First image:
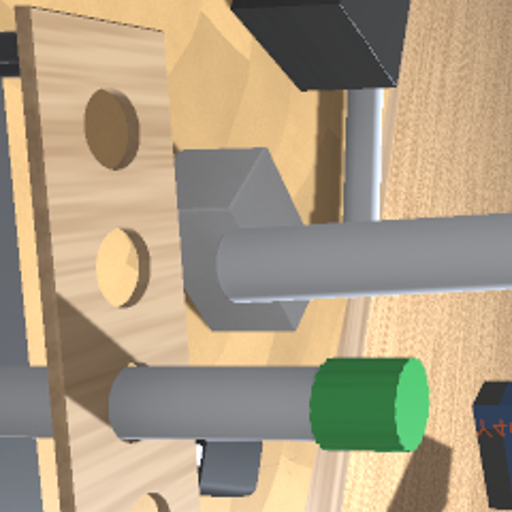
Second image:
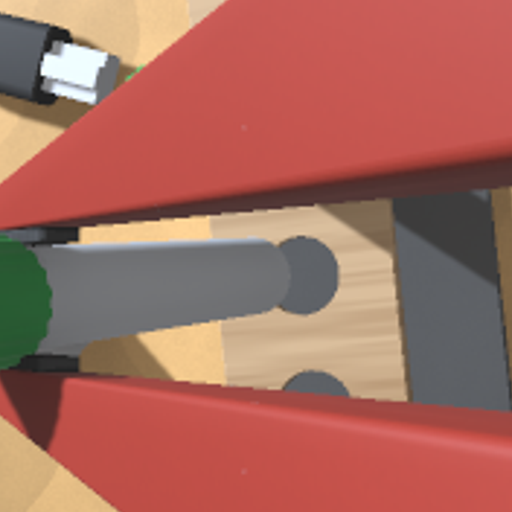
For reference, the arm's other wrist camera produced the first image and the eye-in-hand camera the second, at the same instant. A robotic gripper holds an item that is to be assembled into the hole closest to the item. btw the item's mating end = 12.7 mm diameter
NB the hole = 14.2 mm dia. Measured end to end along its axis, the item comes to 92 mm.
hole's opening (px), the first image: (124, 267)
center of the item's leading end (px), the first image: (231, 266)
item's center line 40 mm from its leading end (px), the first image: (457, 253)
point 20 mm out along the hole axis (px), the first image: (232, 266)
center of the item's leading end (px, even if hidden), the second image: (256, 275)
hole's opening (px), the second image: (300, 275)
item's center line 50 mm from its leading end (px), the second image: (108, 290)
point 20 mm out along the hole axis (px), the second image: (258, 275)
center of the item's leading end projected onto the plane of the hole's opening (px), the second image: (297, 275)
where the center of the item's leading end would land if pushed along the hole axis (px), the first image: (126, 267)
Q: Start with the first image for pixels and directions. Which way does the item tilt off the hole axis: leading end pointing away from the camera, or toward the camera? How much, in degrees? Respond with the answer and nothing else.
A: toward, 1°
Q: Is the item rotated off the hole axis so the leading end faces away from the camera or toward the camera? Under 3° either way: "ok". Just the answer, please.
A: ok
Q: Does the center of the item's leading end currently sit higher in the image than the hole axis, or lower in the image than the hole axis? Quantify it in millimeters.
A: 0.0 mm
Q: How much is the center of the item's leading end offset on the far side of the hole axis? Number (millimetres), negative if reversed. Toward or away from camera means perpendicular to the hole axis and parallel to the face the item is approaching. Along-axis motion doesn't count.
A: 0.5
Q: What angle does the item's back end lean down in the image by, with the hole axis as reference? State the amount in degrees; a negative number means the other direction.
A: -2
